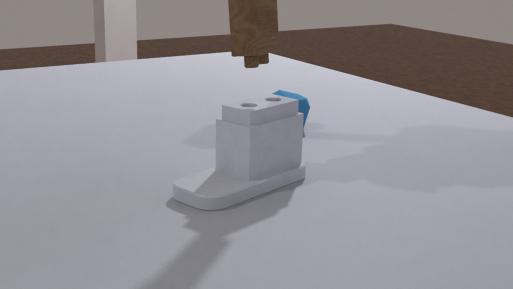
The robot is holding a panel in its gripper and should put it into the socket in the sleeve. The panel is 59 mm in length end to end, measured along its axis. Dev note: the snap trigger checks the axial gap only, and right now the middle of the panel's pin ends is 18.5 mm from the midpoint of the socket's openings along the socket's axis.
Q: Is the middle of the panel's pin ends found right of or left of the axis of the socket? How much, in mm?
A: left, 2.5 mm
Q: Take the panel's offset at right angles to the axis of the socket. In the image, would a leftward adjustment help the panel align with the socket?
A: No
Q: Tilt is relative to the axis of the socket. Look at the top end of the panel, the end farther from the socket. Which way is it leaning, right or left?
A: Left
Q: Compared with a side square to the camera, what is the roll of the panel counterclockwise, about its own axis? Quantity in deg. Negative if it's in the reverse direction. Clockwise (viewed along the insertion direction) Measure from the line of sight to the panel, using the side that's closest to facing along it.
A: -16.7
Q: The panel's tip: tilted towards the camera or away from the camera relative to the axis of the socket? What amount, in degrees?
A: towards, 5.2 degrees
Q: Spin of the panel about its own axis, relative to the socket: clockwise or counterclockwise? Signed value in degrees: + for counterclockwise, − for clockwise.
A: 24.9
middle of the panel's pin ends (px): (257, 65)
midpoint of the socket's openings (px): (261, 102)
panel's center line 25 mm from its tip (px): (254, 13)
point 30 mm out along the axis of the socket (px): (262, 41)
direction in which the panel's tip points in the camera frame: [0.05, 0.98, 0.20]
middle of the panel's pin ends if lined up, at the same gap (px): (262, 65)
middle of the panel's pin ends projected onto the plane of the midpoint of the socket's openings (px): (256, 103)
